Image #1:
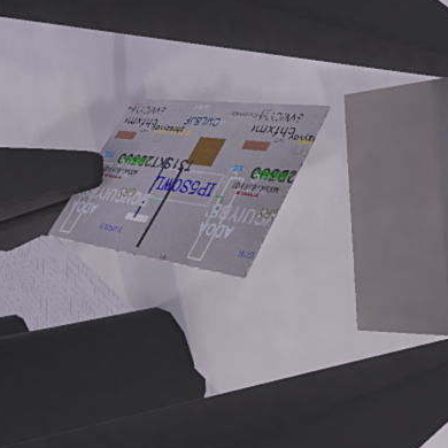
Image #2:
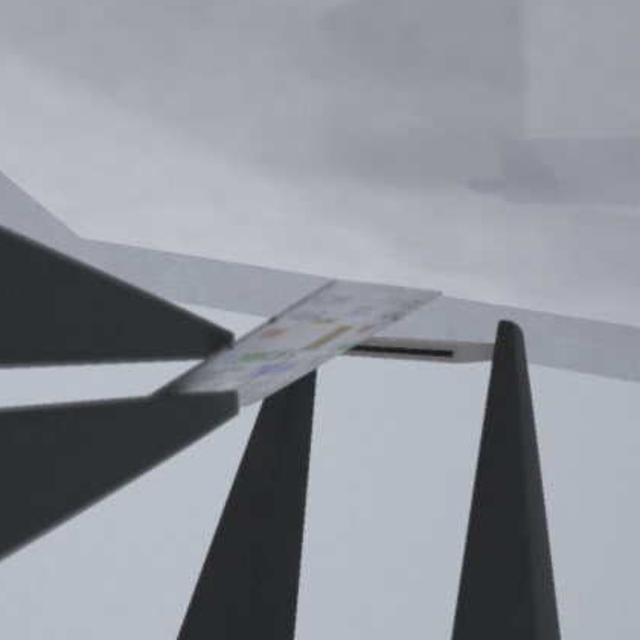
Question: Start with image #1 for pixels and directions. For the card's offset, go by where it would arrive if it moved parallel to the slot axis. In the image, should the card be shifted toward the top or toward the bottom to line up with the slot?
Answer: Toward the bottom
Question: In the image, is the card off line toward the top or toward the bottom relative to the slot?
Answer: Toward the top
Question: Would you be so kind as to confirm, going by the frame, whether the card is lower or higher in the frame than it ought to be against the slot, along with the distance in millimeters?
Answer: Higher, 8 mm
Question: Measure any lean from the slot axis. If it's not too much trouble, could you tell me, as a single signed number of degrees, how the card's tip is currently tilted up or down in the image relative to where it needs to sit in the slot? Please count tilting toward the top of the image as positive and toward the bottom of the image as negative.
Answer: -9°
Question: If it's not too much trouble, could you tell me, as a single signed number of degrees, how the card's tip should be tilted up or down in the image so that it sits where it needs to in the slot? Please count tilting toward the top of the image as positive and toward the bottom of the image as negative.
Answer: +9°
